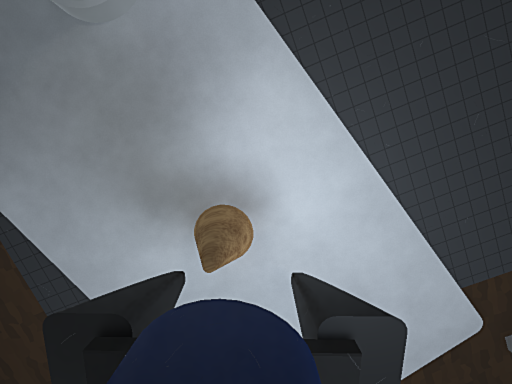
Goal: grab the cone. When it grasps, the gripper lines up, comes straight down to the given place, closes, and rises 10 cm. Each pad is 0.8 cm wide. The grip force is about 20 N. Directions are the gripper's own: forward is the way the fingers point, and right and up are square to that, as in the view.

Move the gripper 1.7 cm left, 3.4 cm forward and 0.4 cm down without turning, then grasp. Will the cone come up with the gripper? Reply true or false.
true
